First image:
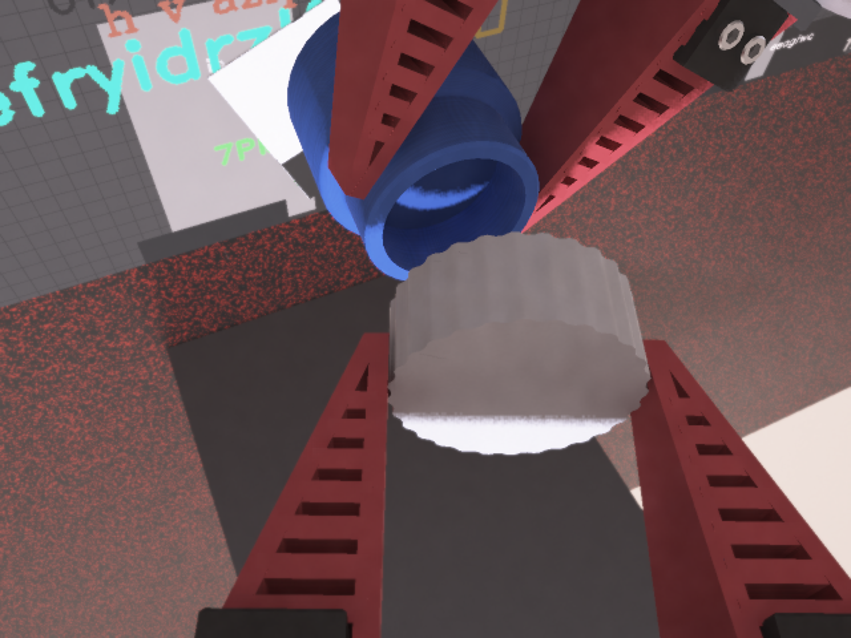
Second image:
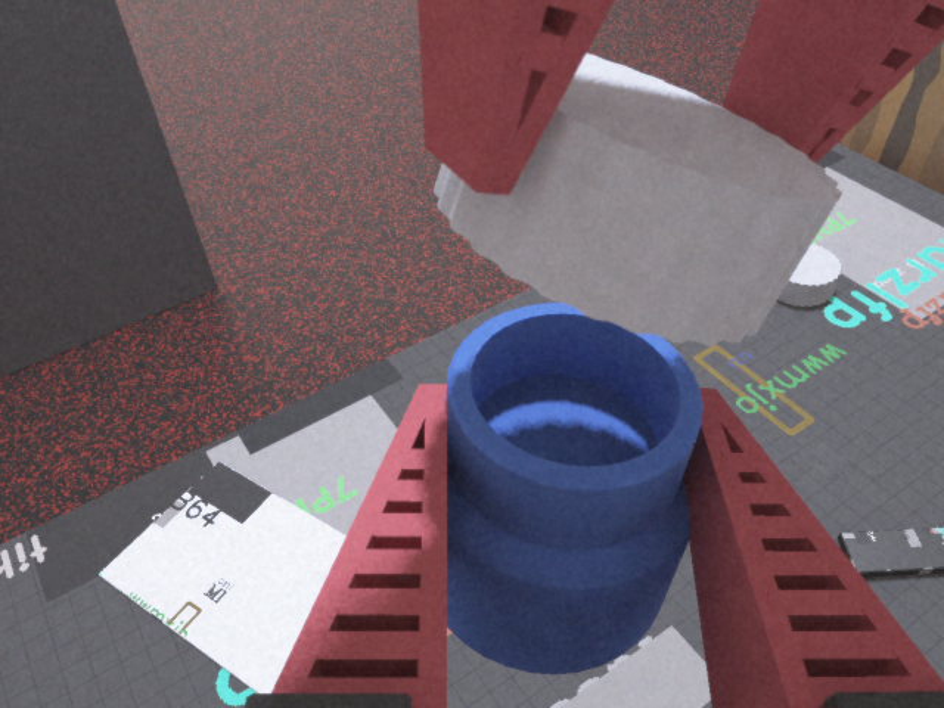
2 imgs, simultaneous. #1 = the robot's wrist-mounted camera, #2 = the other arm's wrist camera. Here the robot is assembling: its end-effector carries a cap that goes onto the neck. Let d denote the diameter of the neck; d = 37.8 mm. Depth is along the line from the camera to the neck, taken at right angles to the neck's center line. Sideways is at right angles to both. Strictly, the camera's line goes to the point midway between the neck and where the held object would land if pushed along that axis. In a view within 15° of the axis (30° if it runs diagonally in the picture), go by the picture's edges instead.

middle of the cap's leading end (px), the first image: (509, 315)
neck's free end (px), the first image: (455, 220)
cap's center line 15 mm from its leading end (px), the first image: (515, 385)
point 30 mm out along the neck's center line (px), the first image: (517, 334)
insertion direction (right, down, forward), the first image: [-0.35, -0.75, 0.56]
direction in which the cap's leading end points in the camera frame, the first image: [0.00, -0.80, 0.60]
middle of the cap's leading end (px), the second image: (600, 242)
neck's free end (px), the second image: (574, 382)
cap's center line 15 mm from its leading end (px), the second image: (652, 129)
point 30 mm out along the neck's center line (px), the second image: (607, 212)
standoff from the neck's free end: 25.6 mm
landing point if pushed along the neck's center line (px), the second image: (573, 383)
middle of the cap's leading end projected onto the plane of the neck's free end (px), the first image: (457, 219)
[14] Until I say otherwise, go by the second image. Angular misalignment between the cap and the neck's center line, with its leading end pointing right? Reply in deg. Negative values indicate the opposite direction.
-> -13
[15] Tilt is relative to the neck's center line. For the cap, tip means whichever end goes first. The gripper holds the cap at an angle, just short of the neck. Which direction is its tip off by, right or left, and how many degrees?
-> Left, 13 degrees
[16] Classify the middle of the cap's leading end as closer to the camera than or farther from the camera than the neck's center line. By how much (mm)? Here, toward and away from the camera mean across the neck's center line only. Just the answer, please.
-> closer, 0.3 mm
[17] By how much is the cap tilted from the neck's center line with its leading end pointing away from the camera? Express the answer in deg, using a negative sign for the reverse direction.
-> -15
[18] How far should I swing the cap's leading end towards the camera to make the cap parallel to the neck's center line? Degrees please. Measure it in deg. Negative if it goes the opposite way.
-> -15
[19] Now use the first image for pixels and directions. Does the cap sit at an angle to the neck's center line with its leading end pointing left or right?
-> right
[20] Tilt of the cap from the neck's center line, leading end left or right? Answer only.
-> right
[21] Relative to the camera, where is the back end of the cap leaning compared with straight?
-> Toward the camera
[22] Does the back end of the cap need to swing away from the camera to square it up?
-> Yes
